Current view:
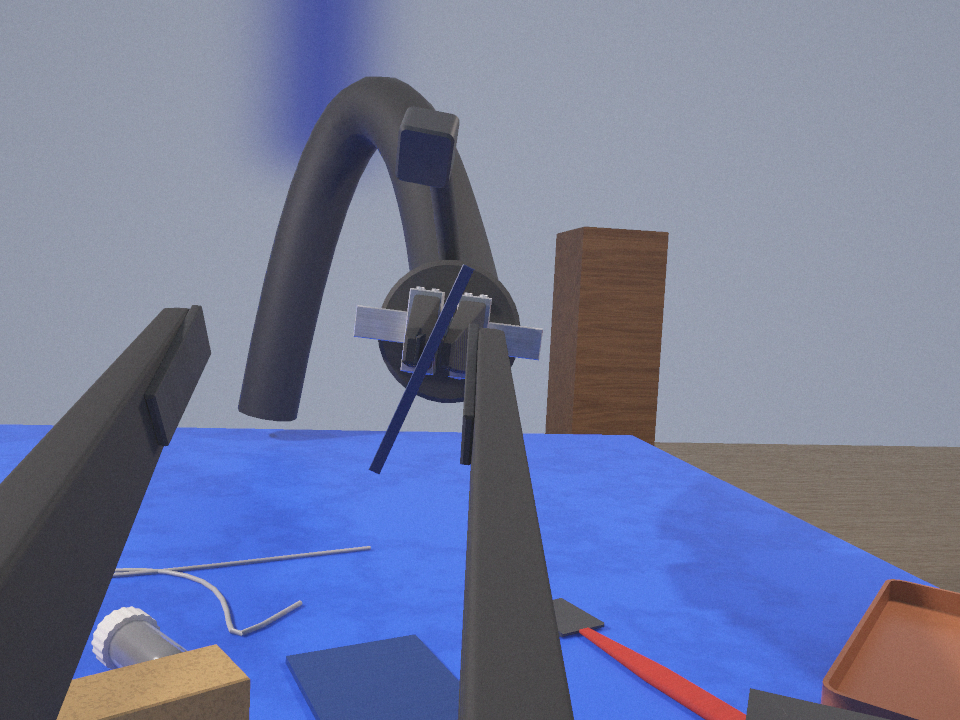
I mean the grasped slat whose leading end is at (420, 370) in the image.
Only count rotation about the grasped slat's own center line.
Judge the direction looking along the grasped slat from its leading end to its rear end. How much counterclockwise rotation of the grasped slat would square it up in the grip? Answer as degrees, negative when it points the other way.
+18
